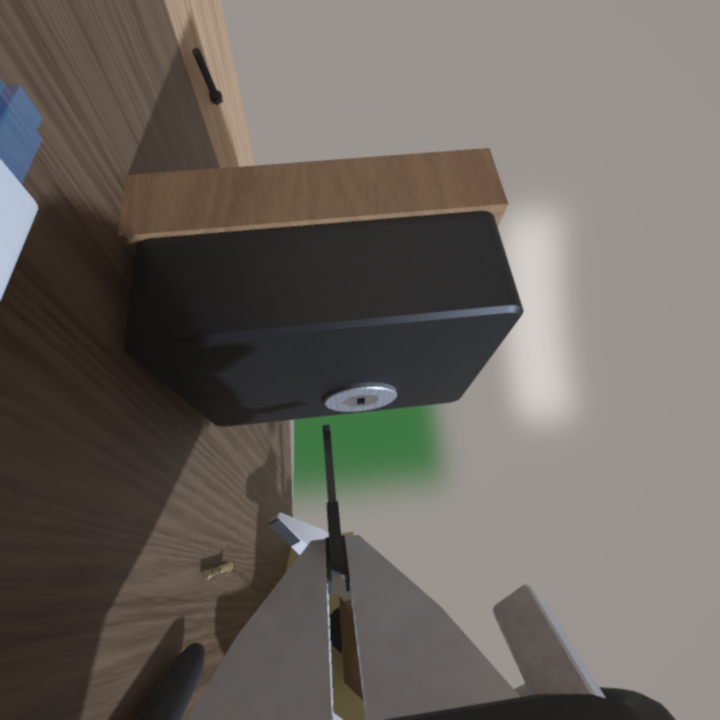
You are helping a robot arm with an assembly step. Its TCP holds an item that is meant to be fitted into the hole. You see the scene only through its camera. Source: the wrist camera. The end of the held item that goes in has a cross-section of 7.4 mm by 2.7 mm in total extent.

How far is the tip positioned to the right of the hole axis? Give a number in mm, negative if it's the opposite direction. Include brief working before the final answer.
Tip at x=326, y=425, hole at x=360, y=400
Gap along the axis ≈ 7.9 mm
Pushed straight in, it lands at x=324, y=404
Its miss has a component of 36.6 px left
Scale that way ≈ 2.74 px/mm
Offset = 36.6 / 2.74 = 13.4 mm
Final answer: -13.4
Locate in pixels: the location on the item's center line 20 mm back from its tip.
x=330, y=482
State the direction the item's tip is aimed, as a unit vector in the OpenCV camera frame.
[-0.11, -0.88, 0.45]
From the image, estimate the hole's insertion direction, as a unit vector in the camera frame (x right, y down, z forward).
[-0.11, -0.91, 0.40]
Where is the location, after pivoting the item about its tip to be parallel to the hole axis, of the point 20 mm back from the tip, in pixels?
x=330, y=483
